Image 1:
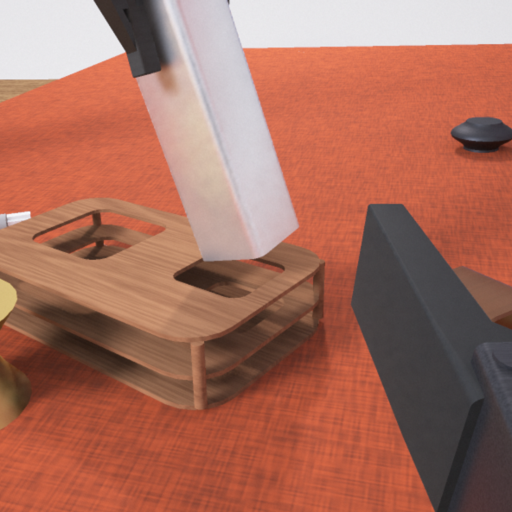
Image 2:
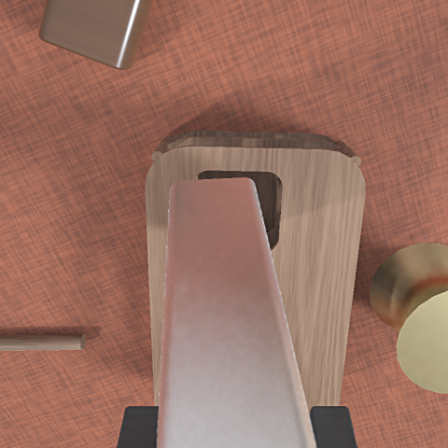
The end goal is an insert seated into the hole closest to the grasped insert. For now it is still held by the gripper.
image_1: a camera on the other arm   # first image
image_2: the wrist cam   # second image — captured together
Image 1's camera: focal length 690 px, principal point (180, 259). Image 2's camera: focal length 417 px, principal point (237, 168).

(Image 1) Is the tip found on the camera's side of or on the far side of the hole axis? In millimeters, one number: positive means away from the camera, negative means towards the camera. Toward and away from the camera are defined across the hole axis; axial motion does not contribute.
+5.0
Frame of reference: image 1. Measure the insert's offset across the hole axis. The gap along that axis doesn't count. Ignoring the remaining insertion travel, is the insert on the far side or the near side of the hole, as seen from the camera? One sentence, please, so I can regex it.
It is on the far side.
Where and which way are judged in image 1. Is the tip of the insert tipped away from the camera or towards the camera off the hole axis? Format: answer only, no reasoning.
Towards
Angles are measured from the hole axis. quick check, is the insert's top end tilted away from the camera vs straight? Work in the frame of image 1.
yes
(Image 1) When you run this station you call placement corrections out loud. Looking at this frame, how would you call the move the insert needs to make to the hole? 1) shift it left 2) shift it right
1
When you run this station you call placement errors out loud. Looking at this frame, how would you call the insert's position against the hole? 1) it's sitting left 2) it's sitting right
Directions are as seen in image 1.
2
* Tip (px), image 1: (250, 242)
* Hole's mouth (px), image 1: (229, 272)
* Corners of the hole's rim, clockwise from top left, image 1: (166, 277), (221, 247), (291, 267), (237, 301)
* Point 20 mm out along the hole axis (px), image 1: (227, 229)
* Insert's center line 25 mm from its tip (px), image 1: (232, 189)
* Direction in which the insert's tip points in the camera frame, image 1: [0.34, 0.89, 0.29]
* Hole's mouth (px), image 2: (237, 212)
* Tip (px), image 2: (213, 212)
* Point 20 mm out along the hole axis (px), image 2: (237, 232)
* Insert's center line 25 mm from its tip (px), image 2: (217, 257)
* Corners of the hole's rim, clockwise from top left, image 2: (193, 169), (283, 172), (278, 252), (193, 250)
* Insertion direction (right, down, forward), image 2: [0.00, -0.30, 0.95]
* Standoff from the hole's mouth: 11.4 mm
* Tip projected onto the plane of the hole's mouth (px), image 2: (214, 202)
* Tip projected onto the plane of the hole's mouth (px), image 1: (251, 266)
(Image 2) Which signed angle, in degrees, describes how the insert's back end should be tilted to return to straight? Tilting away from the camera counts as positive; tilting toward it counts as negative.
-16.2°
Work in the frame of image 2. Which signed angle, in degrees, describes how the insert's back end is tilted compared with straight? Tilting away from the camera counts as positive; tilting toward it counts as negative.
+16.2°
